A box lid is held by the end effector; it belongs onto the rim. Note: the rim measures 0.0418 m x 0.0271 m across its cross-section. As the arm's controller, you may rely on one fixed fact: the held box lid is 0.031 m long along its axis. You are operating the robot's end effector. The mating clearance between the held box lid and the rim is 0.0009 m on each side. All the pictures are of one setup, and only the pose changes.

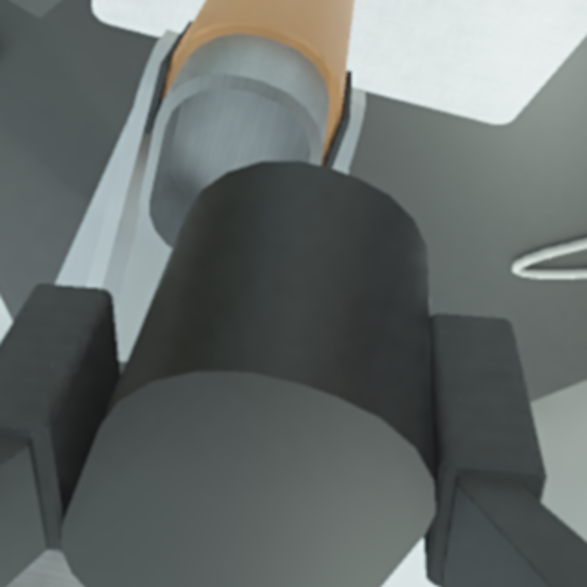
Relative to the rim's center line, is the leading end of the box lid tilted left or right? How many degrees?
1 degree right
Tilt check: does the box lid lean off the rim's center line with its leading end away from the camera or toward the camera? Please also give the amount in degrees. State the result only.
0 degrees
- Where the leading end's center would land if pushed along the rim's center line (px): [300, 196]

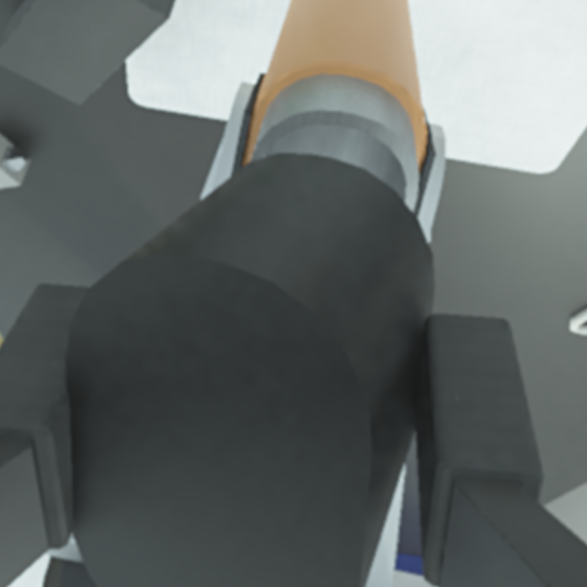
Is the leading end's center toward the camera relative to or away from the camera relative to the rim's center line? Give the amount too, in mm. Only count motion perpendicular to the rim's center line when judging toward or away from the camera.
1 mm away
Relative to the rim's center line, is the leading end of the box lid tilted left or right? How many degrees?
16 degrees right
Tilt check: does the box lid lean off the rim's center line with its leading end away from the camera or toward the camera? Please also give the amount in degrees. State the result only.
9 degrees away
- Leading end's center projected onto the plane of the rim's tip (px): [320, 229]

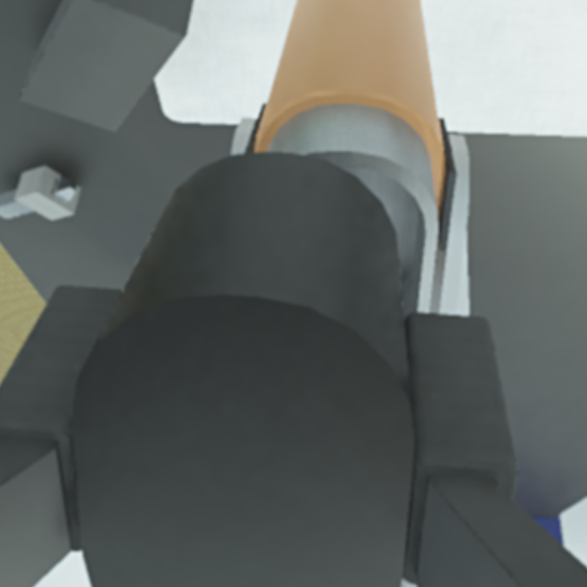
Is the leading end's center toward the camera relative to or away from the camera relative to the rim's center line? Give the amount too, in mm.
0 mm
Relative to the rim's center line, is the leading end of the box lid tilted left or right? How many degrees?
0 degrees
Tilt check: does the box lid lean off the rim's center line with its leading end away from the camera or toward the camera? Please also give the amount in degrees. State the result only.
7 degrees away
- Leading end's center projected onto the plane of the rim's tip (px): [283, 262]

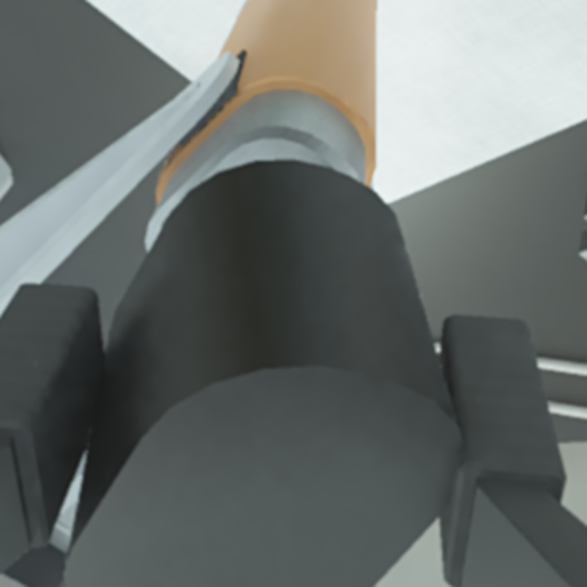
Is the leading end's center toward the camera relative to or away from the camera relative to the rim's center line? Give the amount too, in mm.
7 mm toward
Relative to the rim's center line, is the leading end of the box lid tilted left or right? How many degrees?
11 degrees left
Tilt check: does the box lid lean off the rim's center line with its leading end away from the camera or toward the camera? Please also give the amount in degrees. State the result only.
2 degrees toward
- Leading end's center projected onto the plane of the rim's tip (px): [276, 198]

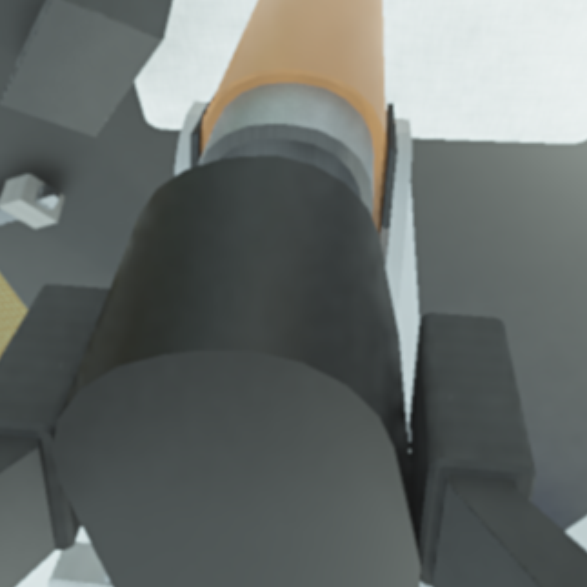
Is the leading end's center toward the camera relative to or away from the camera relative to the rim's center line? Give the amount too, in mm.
0 mm
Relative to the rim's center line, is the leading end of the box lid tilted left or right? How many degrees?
3 degrees left
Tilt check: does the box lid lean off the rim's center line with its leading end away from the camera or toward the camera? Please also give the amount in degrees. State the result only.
2 degrees toward
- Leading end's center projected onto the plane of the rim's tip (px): [282, 242]

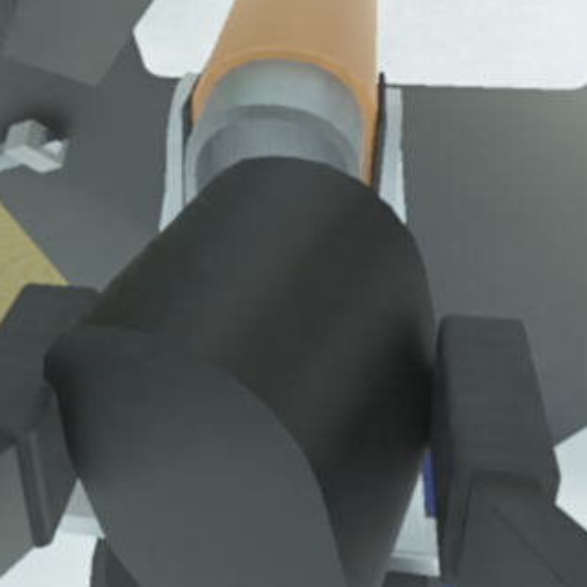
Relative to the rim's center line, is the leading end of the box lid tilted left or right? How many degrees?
20 degrees right
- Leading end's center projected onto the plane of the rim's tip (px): [328, 223]

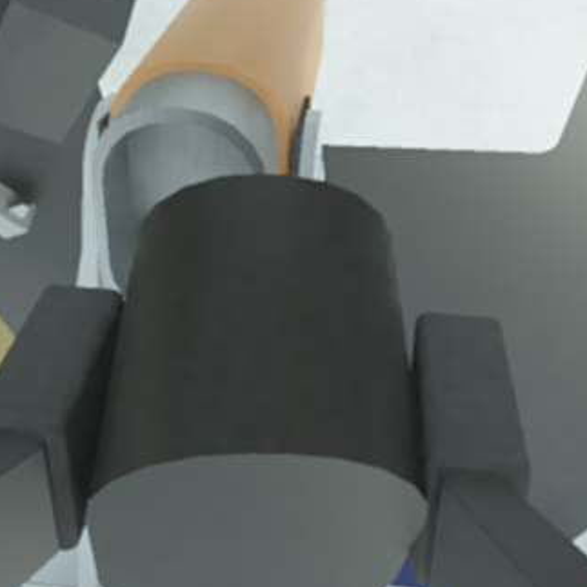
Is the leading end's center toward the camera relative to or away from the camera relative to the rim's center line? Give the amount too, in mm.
5 mm toward
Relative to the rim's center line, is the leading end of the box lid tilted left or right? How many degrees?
11 degrees left
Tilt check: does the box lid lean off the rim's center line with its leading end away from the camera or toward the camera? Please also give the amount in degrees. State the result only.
16 degrees toward
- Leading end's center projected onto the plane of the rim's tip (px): [273, 228]

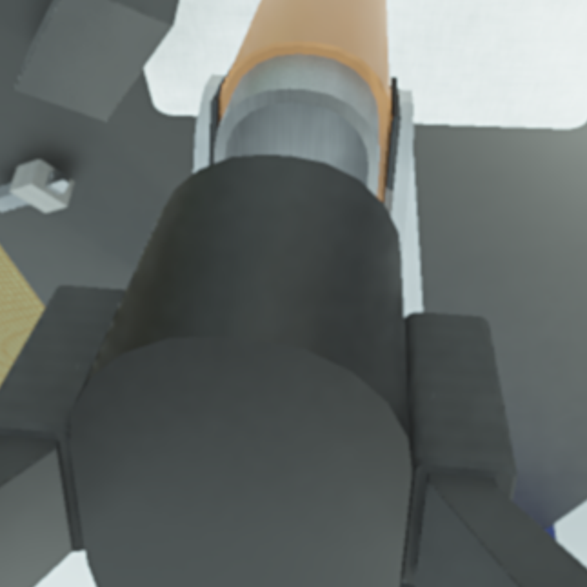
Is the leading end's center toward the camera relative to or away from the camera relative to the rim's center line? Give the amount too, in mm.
0 mm
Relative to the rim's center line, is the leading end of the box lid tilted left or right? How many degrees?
0 degrees
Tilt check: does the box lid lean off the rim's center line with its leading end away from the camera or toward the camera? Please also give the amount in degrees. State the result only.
0 degrees
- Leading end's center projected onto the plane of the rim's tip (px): [295, 200]
